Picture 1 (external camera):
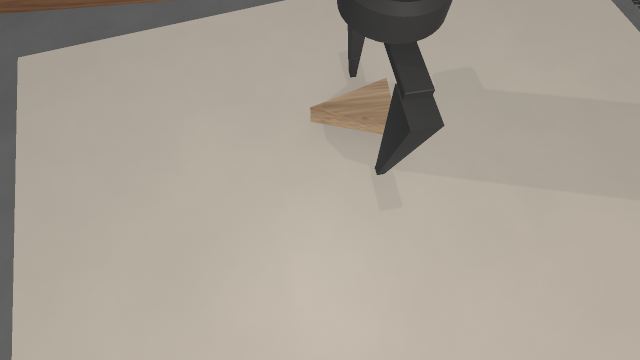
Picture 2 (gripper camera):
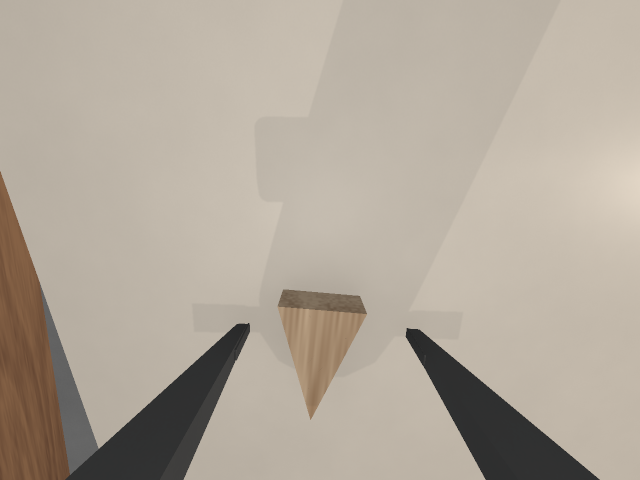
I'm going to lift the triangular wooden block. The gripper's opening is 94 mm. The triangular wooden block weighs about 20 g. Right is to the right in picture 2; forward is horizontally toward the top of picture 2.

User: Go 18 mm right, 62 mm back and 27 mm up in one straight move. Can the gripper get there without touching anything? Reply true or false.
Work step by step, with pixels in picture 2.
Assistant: Path of the gripper's tip: (328, 329) to (363, 459)
Height above the table: 4 mm to 31 mm
Nothing is in the way.
Answer: true
